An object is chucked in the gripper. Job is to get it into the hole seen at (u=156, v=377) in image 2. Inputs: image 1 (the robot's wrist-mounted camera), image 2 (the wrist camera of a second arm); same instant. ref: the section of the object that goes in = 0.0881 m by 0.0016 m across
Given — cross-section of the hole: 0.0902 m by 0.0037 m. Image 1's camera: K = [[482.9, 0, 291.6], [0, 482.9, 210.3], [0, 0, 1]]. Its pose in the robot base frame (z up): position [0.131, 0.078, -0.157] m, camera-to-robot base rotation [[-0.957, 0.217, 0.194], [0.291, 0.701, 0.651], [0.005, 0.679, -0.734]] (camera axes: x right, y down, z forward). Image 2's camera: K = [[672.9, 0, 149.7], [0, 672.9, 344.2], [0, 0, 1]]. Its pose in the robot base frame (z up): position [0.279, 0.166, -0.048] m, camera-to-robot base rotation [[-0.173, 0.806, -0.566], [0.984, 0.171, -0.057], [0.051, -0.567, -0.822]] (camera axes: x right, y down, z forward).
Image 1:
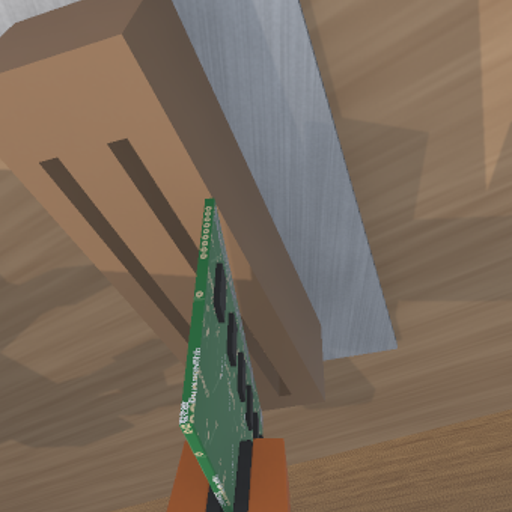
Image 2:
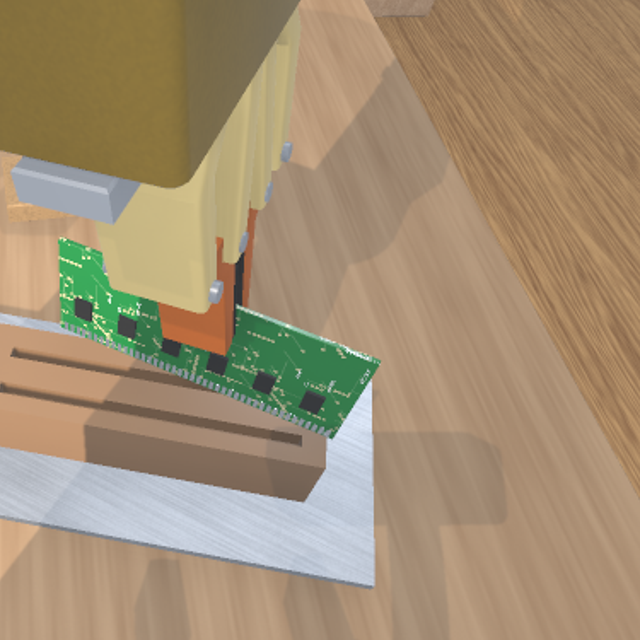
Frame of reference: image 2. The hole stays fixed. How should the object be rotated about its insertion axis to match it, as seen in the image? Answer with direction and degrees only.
counterclockwise 14 degrees
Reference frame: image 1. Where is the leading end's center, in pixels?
[241, 337]
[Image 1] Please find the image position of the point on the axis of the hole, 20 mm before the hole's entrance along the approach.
[214, 389]
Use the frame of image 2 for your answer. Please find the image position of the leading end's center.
[192, 379]
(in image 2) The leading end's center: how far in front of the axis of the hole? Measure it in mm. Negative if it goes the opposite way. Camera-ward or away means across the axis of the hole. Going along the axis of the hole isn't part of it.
0.2
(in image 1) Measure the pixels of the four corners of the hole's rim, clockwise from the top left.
[107, 144], [127, 139], [291, 394], [279, 396]
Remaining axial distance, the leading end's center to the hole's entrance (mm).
2.0 mm
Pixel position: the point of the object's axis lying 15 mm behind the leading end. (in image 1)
[240, 400]
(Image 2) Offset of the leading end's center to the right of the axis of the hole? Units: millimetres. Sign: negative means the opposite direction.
10.9
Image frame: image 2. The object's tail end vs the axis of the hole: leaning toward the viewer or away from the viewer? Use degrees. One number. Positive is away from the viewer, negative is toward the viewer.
2
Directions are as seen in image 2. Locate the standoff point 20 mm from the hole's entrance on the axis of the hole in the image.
[160, 339]
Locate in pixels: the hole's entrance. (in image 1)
[224, 303]
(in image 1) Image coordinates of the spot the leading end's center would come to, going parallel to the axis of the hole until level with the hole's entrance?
[242, 329]
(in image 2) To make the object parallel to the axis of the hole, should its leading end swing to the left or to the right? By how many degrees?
2 degrees right
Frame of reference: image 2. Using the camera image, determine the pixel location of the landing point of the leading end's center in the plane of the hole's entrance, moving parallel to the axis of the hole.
[191, 383]
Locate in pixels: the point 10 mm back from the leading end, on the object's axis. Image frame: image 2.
[197, 360]
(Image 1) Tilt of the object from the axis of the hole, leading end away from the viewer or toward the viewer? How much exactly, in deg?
1 degree toward
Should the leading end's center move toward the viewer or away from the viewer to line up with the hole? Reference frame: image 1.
Toward
